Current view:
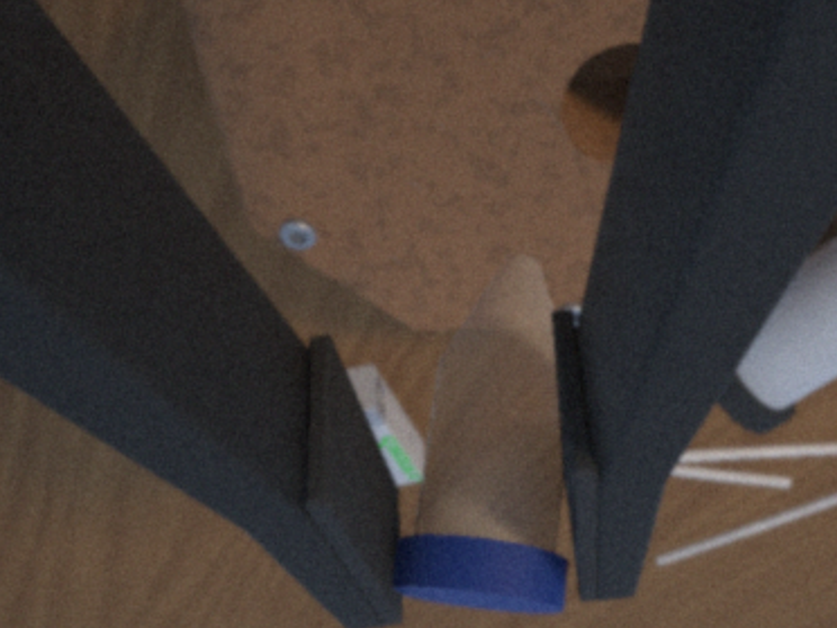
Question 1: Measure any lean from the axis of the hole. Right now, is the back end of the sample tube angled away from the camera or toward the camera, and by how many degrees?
Away from the camera, 14 degrees

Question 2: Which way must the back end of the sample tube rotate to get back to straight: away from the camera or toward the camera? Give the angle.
Toward the camera, 14°

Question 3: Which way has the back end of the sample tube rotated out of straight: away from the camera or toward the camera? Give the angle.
Away from the camera, 14°

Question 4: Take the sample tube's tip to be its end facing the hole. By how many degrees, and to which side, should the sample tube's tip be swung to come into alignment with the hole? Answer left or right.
15 degrees, left

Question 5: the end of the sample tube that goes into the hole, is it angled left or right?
right

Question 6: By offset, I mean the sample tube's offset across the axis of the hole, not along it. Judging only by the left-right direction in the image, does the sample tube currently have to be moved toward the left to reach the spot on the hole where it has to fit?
No

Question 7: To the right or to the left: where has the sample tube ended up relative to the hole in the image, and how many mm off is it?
To the left, 19.0 mm

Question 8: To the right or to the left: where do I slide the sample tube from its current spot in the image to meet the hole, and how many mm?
To the right, 19.0 mm
